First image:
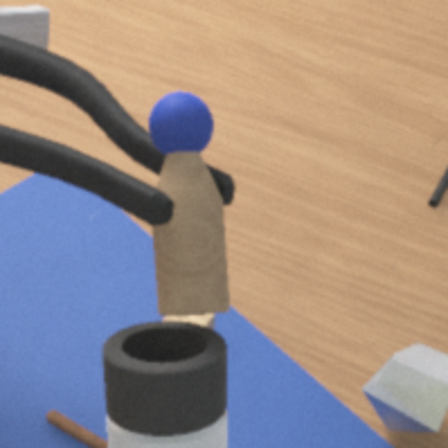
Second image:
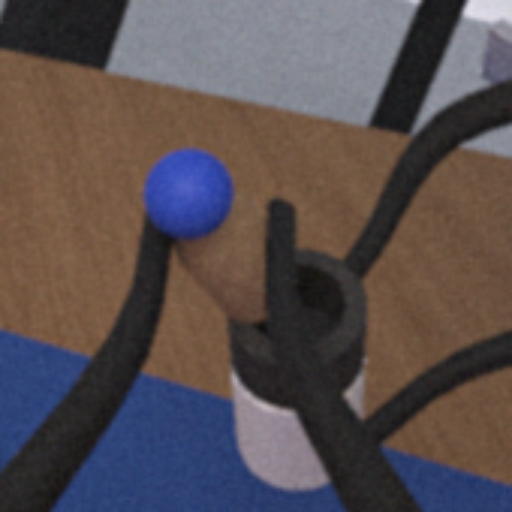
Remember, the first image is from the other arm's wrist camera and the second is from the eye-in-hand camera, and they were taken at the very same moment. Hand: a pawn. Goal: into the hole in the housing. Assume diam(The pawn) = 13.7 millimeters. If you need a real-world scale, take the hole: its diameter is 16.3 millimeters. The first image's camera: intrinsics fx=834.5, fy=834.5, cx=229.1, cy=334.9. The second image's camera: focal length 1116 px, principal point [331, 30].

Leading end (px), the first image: [194, 314]
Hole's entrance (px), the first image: [164, 344]
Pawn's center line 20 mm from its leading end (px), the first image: [187, 208]
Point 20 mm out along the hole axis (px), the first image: [161, 242]
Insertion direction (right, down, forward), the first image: [0.00, 0.91, 0.41]
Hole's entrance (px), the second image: [297, 303]
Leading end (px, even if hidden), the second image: [254, 282]
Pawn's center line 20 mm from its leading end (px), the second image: [220, 236]
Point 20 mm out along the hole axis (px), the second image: [295, 225]
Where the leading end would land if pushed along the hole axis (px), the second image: [255, 298]
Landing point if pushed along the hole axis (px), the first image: [194, 334]
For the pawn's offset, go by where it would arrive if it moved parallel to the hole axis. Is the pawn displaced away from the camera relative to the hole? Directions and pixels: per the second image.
Yes
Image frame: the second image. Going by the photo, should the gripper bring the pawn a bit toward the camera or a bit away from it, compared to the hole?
A bit toward the camera, 2 mm.
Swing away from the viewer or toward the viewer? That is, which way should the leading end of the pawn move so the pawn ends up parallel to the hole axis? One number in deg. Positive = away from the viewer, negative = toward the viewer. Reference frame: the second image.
-16.1
